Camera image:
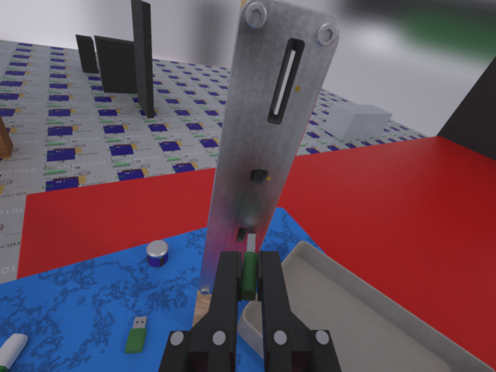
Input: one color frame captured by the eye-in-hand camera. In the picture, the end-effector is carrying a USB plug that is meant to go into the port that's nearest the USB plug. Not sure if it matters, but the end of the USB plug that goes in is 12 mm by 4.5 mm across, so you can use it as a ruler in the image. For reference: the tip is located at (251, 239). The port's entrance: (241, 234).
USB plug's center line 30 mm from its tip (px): (248, 292)
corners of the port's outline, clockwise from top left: (239, 227), (247, 228), (243, 242), (235, 241)
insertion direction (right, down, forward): [-0.01, -0.59, 0.80]
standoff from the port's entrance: 2.6 mm
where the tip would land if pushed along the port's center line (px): (251, 235)
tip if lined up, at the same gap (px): (241, 238)
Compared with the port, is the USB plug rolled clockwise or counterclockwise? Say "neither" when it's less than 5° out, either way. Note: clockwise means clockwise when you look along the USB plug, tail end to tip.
counterclockwise
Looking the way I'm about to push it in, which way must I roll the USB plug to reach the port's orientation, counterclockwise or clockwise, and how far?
Clockwise, 12°.
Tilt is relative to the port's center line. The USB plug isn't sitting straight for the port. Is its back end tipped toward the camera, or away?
Away
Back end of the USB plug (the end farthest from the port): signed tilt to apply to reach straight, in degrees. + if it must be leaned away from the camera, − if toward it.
-10°
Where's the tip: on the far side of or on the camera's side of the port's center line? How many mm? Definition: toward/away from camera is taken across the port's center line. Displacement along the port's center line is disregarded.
far side, 0.7 mm
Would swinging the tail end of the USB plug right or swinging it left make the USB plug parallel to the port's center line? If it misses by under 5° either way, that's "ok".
ok
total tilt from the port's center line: 11°
